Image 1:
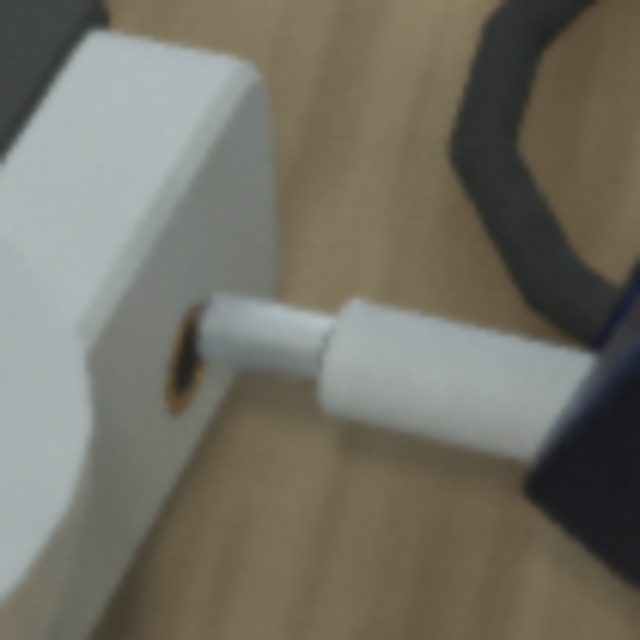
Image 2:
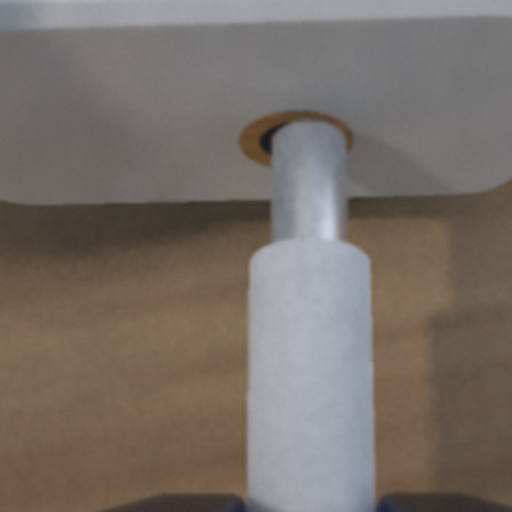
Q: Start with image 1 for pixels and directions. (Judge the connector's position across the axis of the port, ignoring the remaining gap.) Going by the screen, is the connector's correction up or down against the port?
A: The correction is down on the screen.
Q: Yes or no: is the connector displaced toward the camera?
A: Yes
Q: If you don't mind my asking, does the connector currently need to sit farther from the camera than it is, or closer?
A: farther
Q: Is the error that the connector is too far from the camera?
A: No
